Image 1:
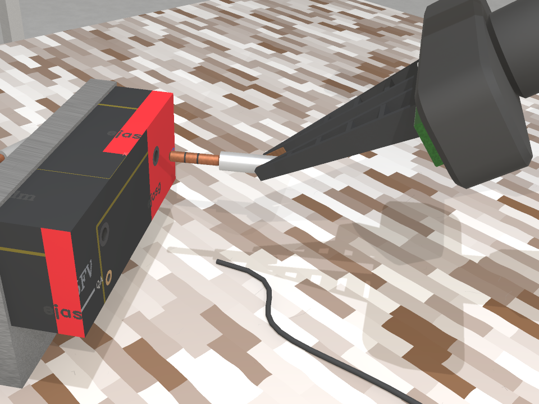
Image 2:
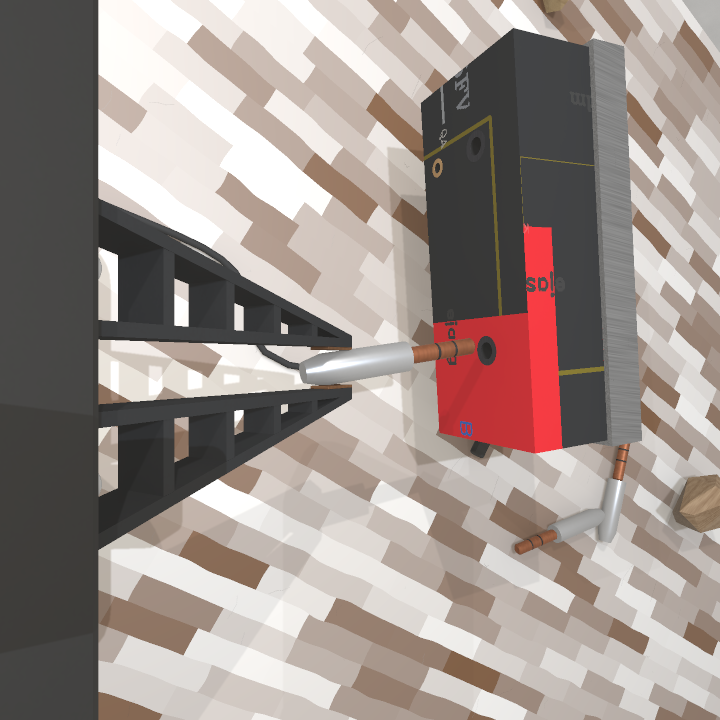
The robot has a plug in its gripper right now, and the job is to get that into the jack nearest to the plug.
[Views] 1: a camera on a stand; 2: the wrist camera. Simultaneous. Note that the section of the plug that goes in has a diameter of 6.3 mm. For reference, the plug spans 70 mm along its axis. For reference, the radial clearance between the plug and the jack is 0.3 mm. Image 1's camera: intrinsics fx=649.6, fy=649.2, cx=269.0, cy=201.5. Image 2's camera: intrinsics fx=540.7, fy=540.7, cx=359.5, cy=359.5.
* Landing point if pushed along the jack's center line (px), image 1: x=154, y=153
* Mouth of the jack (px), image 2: x=486, y=350
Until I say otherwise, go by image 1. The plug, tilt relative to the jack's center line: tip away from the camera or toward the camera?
Toward
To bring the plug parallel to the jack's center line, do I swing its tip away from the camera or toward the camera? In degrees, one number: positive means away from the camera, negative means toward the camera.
+4
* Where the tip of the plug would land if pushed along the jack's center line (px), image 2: x=490, y=344
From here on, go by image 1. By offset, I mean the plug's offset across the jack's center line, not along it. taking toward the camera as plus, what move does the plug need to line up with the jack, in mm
-3.4 mm
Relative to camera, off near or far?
Near
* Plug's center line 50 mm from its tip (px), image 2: x=357, y=364
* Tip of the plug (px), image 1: x=169, y=155
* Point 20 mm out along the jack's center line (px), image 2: x=445, y=353
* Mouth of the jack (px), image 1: x=156, y=156
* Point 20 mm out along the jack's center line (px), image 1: x=188, y=160
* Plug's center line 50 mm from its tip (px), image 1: x=254, y=163
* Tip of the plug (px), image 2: x=471, y=345
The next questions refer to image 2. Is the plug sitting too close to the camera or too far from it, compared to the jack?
Too close
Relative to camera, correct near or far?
Far
